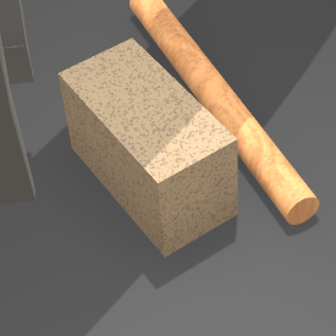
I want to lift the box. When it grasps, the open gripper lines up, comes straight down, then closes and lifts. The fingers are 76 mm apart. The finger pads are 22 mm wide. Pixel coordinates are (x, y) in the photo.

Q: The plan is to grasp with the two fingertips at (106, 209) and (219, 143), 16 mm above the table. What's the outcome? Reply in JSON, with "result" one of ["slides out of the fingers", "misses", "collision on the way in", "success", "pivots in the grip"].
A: {"result": "success"}
